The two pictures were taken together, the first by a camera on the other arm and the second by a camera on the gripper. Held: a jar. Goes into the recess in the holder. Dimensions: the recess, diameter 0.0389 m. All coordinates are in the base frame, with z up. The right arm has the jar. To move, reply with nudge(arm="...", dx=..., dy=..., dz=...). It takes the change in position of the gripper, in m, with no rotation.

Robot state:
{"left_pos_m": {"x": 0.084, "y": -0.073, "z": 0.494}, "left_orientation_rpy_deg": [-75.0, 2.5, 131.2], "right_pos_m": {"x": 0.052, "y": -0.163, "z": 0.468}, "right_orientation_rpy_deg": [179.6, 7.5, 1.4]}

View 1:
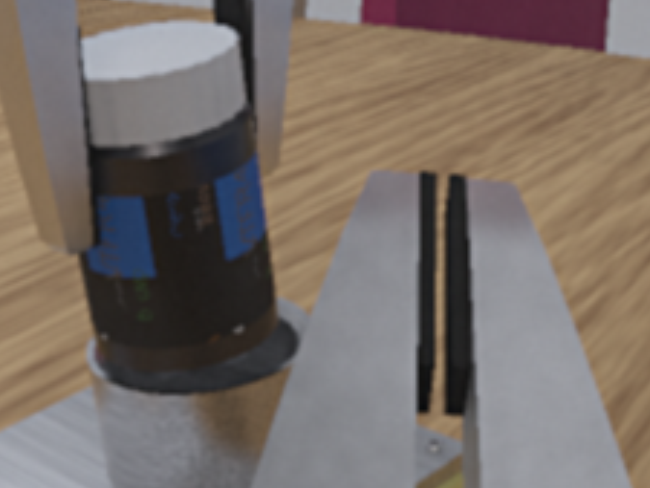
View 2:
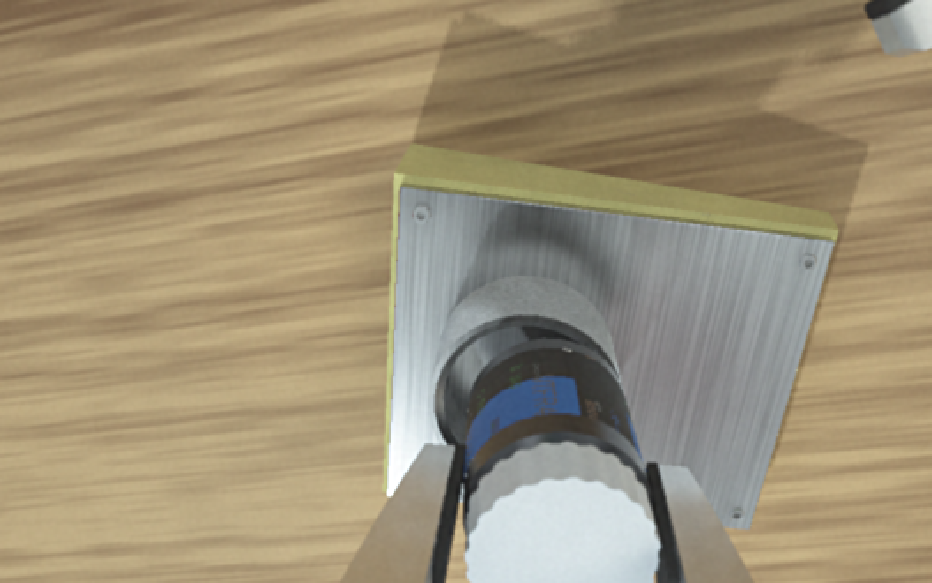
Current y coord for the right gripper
-0.163 m
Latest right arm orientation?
[179.6, 7.5, 1.4]
